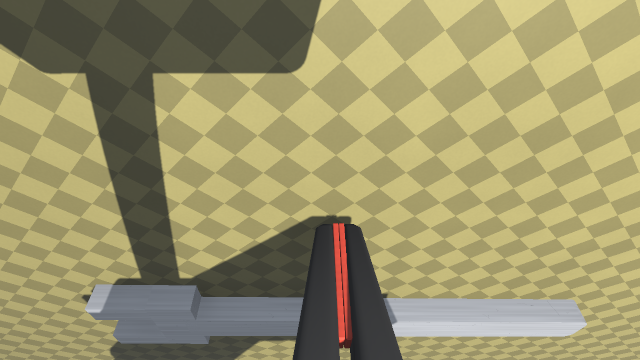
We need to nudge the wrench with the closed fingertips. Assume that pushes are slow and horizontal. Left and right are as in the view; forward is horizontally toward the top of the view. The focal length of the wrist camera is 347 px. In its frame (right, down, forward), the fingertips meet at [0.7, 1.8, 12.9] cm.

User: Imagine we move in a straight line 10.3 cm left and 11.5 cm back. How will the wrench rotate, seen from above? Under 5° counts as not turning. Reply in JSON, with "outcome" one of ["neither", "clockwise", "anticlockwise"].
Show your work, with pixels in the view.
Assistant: The push goes from [337, 229] to [161, 341].
In the view, it goes mostly left.
The center of mass is at [326, 317].
The push's line passes above the center of mass.
Pushing left, above the center of mass, turns it counterclockwise.
Answer: {"outcome": "anticlockwise"}

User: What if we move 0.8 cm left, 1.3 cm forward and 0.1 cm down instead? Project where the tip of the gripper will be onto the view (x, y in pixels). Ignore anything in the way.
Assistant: [315, 206]

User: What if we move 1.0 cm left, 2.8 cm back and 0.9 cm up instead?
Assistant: [311, 287]
